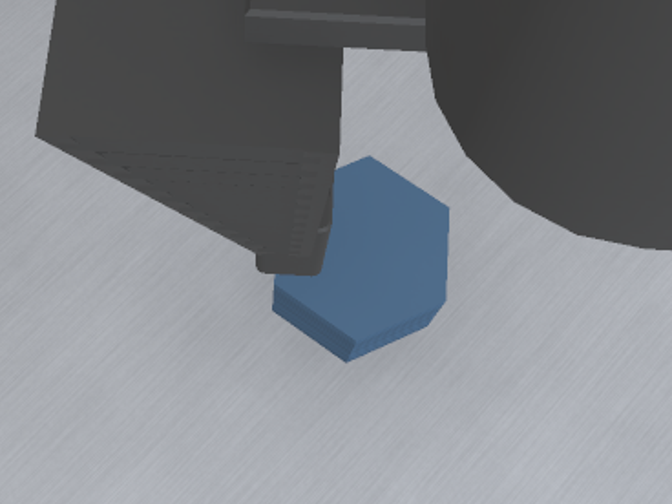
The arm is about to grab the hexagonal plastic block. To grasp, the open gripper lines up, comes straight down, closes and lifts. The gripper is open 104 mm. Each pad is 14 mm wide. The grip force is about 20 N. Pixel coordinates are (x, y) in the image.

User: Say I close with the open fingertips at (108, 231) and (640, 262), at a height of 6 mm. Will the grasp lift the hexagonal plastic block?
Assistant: Yes.
